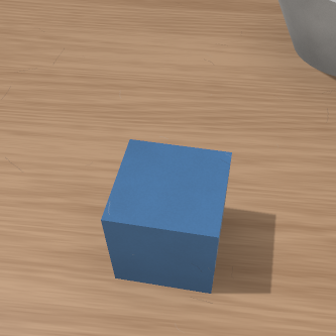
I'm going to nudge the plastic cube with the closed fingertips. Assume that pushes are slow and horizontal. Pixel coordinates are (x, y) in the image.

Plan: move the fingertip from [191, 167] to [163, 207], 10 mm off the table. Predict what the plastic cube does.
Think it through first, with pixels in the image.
In the image, it goes mostly down.
The center of mass is at [171, 217]. Projected to the push's height, it's at [171, 233].
The push's line passes left of the center of mass.
Pushing down, left of the center of mass, turns it counterclockwise.
Answer: It slides, and turns counterclockwise by about 20° (seen from above).
